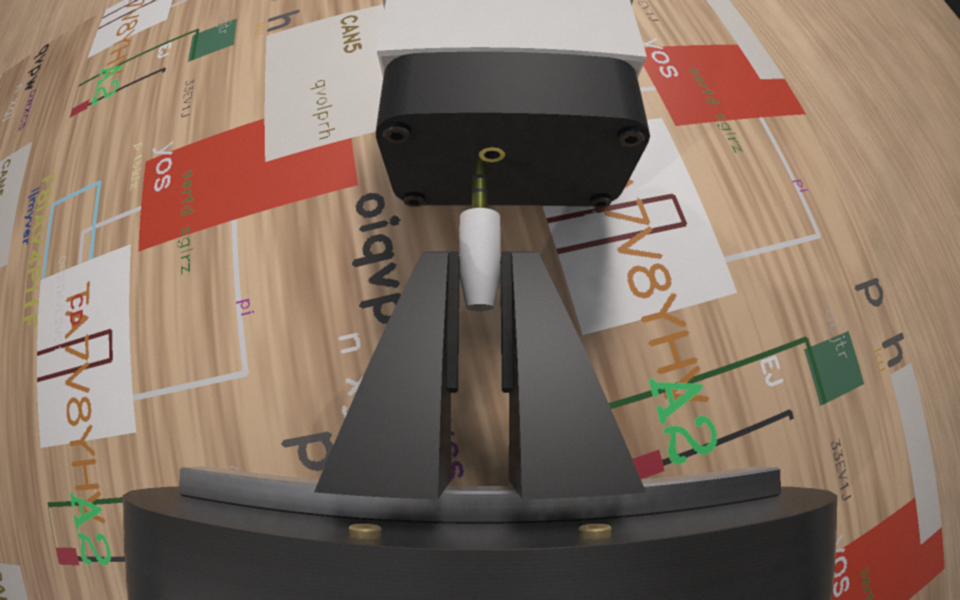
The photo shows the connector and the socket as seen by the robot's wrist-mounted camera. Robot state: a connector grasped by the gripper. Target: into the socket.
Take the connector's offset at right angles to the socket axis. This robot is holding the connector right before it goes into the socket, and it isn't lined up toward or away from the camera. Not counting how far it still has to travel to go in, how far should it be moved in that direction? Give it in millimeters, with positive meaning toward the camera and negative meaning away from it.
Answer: -3.7 mm
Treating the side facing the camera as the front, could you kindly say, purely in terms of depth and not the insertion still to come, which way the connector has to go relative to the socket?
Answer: Toward the back
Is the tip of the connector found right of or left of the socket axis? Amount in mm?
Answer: 2.8 mm left
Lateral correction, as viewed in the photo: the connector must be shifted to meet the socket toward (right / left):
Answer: Right
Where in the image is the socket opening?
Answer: [492, 154]
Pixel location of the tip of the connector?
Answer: [479, 162]
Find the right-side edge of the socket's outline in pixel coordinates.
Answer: [500, 154]
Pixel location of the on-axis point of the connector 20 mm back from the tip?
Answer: [479, 242]
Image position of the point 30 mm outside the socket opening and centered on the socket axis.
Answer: [493, 272]
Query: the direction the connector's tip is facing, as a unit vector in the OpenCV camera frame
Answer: [0.00, -0.96, 0.28]
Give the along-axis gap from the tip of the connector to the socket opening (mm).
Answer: 4.6
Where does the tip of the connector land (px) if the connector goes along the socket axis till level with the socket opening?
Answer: [479, 146]
